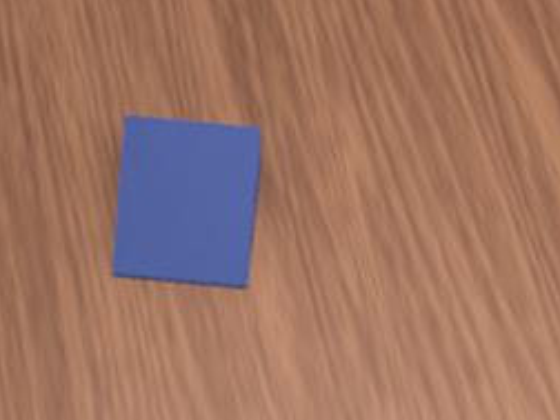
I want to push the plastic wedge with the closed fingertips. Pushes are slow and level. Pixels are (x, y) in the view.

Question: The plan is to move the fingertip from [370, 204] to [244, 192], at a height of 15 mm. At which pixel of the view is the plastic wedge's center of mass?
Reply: [189, 191]

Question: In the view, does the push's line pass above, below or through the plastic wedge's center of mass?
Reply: Through it

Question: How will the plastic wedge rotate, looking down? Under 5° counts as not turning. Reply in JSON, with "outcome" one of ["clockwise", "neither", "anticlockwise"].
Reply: {"outcome": "neither"}
